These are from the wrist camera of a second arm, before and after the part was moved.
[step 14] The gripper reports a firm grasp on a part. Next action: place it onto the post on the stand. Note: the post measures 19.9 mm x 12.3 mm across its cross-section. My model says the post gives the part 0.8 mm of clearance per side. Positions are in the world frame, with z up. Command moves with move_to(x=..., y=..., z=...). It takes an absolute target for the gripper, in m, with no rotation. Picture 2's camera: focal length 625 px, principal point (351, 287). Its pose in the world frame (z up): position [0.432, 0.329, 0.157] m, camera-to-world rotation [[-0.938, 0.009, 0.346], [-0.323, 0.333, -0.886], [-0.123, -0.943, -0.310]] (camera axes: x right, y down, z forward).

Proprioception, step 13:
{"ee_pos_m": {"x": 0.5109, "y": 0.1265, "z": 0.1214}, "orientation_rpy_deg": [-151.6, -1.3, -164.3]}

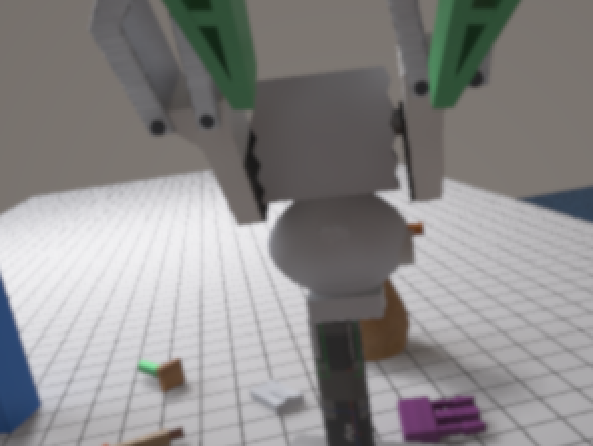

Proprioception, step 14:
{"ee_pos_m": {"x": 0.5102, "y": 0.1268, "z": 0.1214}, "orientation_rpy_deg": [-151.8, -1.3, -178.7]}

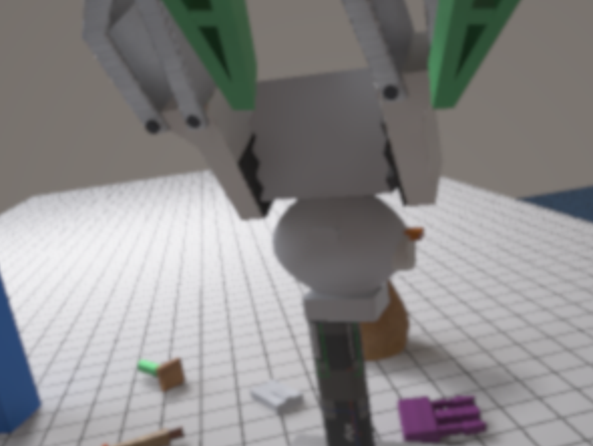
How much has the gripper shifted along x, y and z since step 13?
{"x": -0.0007, "y": 0.0003, "z": 0.0000}
